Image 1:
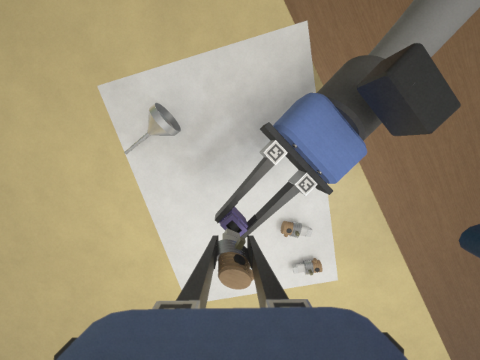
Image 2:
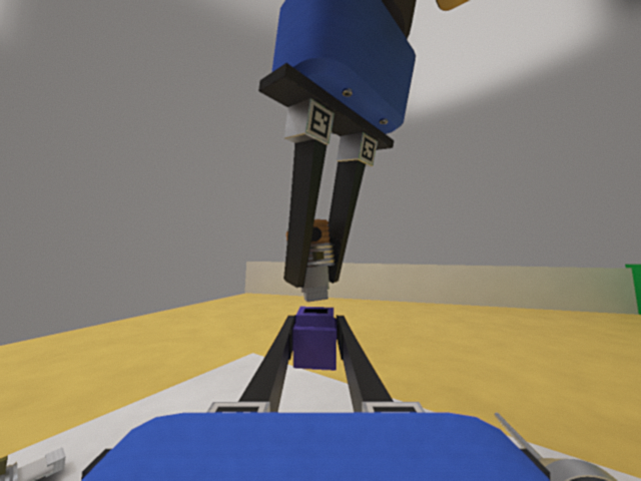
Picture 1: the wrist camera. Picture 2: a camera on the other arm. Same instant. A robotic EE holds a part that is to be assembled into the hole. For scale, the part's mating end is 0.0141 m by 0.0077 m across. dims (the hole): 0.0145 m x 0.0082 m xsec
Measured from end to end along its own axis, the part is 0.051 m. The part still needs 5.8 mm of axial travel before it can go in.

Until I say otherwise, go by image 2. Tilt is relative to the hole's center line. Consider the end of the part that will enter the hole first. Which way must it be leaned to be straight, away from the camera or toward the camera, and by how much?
Away from the camera, 4°
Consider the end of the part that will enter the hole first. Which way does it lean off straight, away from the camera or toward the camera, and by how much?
Toward the camera, 4°
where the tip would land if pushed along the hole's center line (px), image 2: (316, 308)
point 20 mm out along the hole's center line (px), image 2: (315, 278)
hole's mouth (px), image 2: (315, 310)
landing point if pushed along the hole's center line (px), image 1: (231, 230)
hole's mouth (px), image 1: (233, 228)
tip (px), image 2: (316, 299)
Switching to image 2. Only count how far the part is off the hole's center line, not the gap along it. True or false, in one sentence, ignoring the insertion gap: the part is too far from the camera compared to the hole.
True, it is too far from the camera.
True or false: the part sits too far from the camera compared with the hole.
True
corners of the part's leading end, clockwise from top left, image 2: (304, 300), (324, 297), (327, 299), (307, 302)
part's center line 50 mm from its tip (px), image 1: (235, 278)
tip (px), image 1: (231, 233)
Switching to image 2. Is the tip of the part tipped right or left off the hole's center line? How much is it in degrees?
right, 4 deg
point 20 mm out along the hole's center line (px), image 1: (235, 239)
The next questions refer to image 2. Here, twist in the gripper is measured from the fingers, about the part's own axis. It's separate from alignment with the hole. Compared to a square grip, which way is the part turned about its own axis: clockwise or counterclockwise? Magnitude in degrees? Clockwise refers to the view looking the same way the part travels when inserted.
clockwise, 27 deg
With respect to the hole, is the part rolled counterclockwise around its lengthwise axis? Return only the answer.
yes
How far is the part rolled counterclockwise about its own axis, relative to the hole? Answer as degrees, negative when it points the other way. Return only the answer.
22
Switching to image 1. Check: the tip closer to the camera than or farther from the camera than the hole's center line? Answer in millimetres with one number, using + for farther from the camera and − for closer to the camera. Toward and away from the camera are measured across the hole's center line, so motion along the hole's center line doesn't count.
3
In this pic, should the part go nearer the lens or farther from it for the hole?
Nearer
